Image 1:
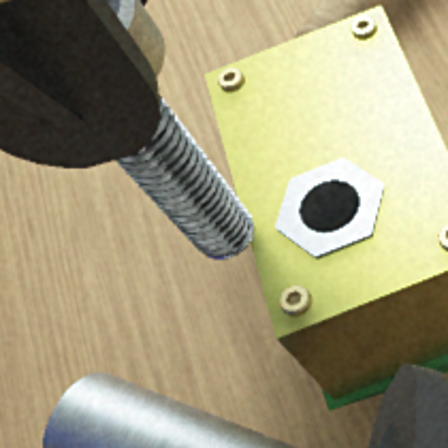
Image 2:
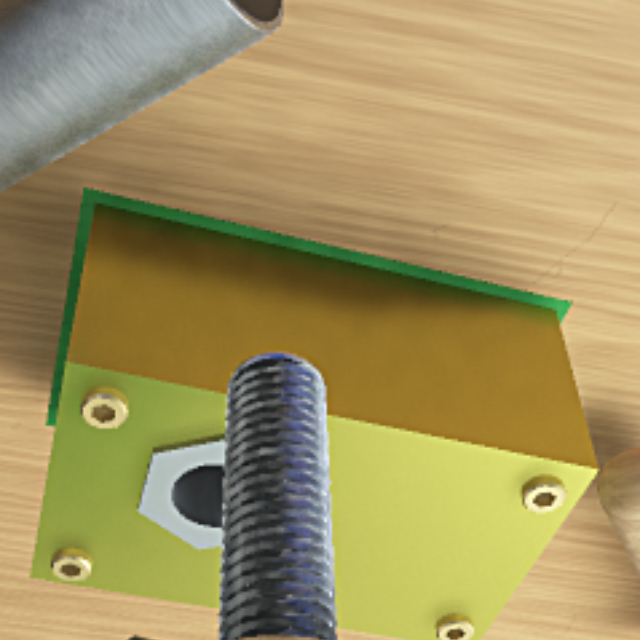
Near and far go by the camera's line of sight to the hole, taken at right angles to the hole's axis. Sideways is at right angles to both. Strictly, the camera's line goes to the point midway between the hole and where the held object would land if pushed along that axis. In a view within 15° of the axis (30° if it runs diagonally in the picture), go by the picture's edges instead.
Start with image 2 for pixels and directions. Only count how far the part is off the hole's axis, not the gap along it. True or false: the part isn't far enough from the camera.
True
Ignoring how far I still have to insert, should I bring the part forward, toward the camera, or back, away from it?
I should bring it back.
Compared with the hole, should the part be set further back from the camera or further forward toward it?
Further back
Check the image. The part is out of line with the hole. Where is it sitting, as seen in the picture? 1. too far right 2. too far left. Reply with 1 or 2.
1
